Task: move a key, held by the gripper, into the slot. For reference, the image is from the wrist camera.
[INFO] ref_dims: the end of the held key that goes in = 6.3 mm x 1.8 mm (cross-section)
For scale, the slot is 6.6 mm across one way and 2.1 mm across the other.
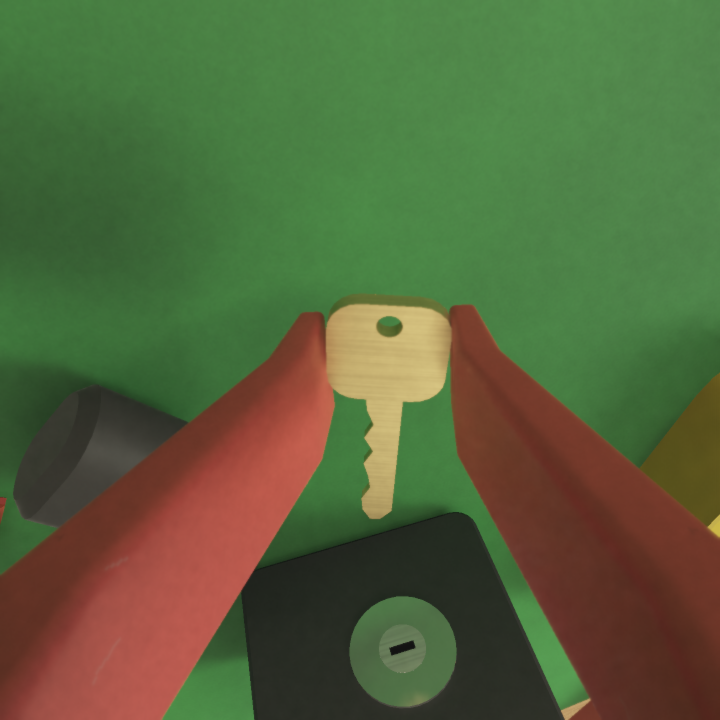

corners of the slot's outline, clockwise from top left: (389, 647), (413, 640), (415, 648), (391, 655)
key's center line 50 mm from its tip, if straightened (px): (337, 324)
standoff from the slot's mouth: 57.4 mm
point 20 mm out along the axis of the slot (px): (395, 613)
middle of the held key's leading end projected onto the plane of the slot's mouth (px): (398, 636)
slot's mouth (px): (402, 647)
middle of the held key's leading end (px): (374, 515)
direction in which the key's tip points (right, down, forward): [-0.03, 0.77, 0.64]
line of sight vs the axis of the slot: 22.3°

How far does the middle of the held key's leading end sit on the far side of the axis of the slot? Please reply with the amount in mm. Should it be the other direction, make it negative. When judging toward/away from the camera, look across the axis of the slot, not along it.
+3.1

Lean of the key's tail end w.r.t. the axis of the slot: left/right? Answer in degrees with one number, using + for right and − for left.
+9.2

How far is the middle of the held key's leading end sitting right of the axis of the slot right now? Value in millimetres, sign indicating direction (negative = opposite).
-0.4

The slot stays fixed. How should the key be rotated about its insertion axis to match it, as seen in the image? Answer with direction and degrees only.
counterclockwise 16.9 degrees

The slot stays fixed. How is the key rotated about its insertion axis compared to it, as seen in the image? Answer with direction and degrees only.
clockwise 16.9 degrees

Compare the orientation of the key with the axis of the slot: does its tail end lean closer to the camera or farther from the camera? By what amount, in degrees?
farther, 1.3°

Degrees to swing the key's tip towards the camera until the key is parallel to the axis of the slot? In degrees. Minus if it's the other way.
-1.3
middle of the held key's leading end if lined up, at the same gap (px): (379, 527)
